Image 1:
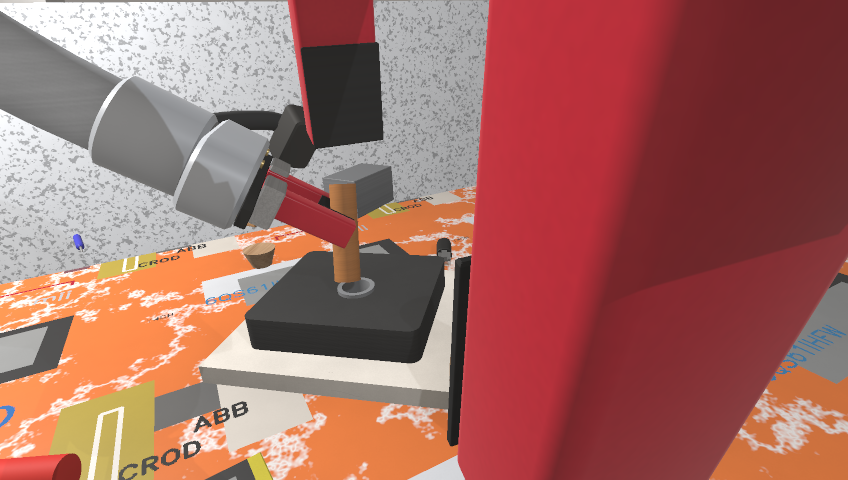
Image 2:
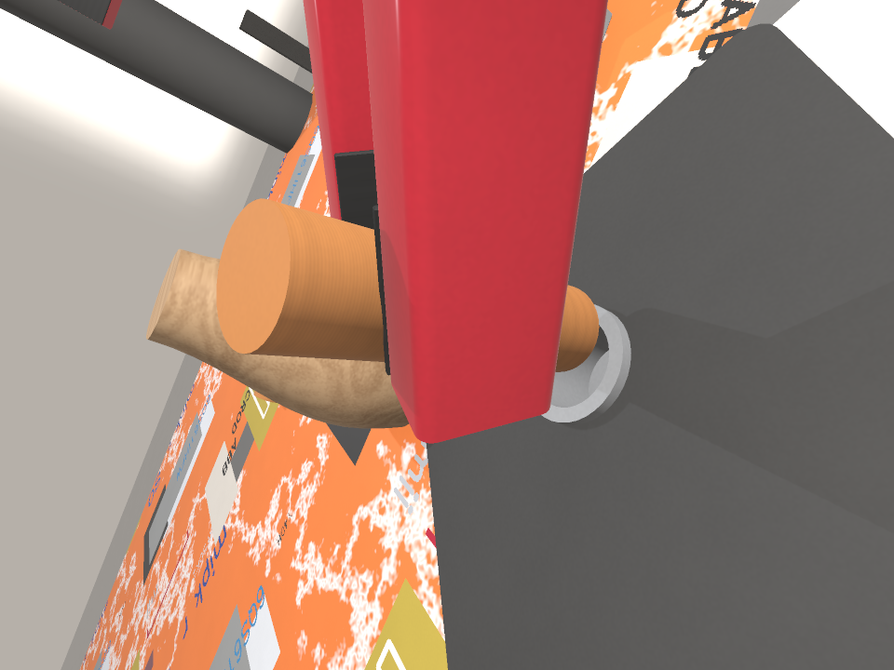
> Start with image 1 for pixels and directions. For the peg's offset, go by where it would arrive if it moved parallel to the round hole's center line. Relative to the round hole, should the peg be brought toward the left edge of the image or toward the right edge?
It should be brought toward the right edge.
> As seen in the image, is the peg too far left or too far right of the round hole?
Too far left
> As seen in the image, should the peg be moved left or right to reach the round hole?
Right
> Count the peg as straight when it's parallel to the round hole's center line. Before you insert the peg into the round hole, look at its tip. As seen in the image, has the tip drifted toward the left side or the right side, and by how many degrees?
The left side, 4 degrees
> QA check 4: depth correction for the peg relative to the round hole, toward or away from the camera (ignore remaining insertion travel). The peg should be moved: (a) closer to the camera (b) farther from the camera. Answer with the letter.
b
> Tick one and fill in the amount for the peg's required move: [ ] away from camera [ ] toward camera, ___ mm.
Away from camera, 1.8 mm
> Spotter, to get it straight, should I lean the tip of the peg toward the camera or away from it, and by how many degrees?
Away from the camera, 16°
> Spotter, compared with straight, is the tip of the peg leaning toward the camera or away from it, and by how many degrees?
Toward the camera, 16°
